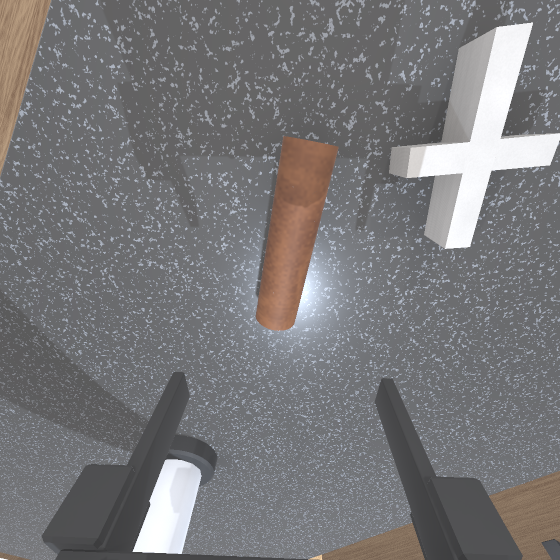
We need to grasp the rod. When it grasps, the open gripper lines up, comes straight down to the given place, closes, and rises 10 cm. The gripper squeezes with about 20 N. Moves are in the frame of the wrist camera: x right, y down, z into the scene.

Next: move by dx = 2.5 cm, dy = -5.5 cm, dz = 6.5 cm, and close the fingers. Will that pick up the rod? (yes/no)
yes

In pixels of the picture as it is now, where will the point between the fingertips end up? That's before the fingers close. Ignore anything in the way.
(313, 279)
